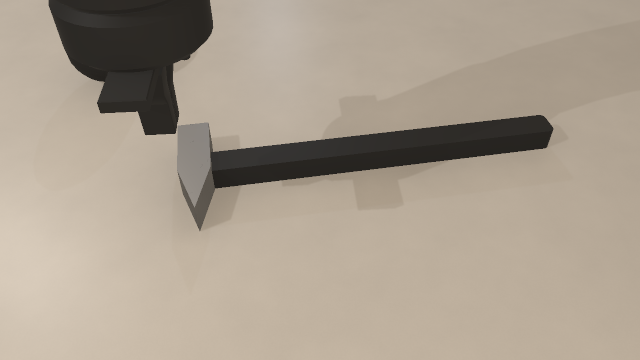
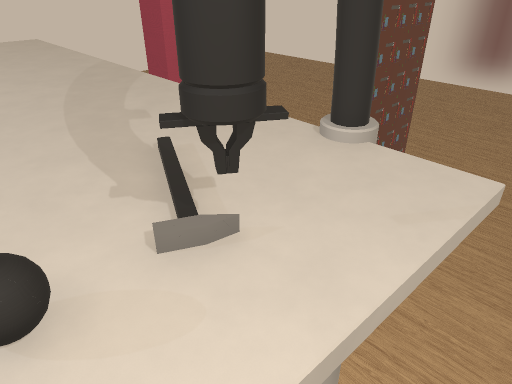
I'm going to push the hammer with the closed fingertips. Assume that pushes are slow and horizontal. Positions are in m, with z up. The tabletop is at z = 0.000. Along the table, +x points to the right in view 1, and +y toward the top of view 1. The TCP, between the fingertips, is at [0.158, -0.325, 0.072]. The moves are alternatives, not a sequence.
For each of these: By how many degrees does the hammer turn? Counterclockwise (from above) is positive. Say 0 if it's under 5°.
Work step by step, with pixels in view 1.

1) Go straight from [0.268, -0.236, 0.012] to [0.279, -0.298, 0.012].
Center of mass: [227, 163]
Path: [359, 114] to [381, 172]
Looking along the push, its line passes 0.095 m left of the center of mass.
Pushing on the left turns it clockwise.
Answer: -23

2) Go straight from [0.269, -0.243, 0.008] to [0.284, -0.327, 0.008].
Center of mass: [227, 163]
Path: [361, 125] to [393, 210]
Looking along the push, its line passes 0.095 m left of the center of mass.
Pushing on the left turns it clockwise.
Answer: -36

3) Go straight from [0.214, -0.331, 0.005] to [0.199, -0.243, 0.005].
Center of mass: [227, 163]
Path: [276, 219] to [262, 128]
Looking along the push, its line passes 0.026 m right of the center of mass.
Pushing on the right turns it counterclockwise.
Answer: 57

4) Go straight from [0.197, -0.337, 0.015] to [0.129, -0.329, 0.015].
Center of mass: [227, 163]
Path: [244, 215] to [129, 206]
Looking along the push, its line passes 0.049 m left of the center of mass.
Pushing on the left turns it clockwise.
Answer: -42

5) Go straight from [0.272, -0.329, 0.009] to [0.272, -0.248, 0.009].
Center of mass: [227, 163]
Path: [373, 212] to [365, 128]
Looking along the push, its line passes 0.092 m right of the center of mass.
Pushing on the right turns it counterclockwise.
Answer: 23

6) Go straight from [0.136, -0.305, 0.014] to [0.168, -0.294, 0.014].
Center of mass: [227, 163]
Path: [151, 178] to [205, 166]
Looking along the push, its line passes 0.004 m right of the center of mass.
That leaves almost no lever to turn it.
Answer: 0
